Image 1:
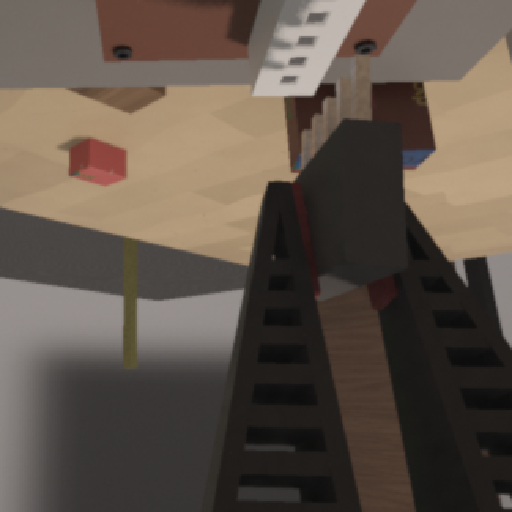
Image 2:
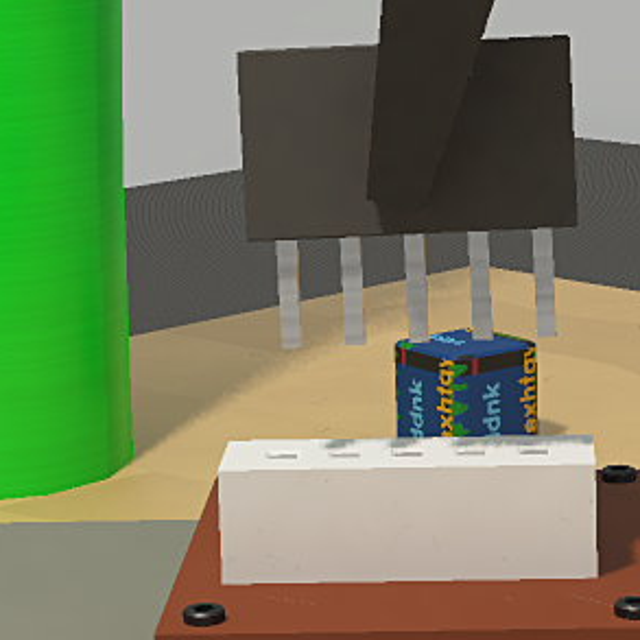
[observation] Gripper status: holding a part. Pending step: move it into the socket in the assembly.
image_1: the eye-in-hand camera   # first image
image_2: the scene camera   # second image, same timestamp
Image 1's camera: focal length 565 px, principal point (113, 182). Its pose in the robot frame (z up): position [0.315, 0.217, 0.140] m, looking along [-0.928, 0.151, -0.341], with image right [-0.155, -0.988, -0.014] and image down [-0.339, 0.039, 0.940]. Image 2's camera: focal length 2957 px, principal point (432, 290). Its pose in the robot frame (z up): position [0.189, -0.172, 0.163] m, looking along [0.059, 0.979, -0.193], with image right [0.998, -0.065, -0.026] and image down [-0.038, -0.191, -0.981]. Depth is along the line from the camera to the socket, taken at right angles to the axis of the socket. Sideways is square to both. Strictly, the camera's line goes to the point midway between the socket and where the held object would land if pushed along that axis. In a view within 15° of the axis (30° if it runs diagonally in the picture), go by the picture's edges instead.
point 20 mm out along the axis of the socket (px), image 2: (404, 298)
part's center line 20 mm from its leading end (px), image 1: (331, 194)
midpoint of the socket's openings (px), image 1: (306, 42)
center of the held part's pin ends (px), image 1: (330, 100)
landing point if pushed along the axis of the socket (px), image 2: (422, 457)
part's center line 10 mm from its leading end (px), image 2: (415, 262)
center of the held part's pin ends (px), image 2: (419, 341)
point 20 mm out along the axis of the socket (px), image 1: (316, 126)
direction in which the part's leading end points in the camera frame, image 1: [0.12, -0.94, 0.31]
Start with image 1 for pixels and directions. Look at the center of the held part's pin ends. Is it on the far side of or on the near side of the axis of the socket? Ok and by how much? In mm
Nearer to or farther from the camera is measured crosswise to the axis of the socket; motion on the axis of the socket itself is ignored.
near side, 1 mm
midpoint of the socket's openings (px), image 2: (408, 452)
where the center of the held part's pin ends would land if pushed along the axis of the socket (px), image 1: (322, 36)
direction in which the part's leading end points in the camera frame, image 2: [0.05, 0.99, 0.09]
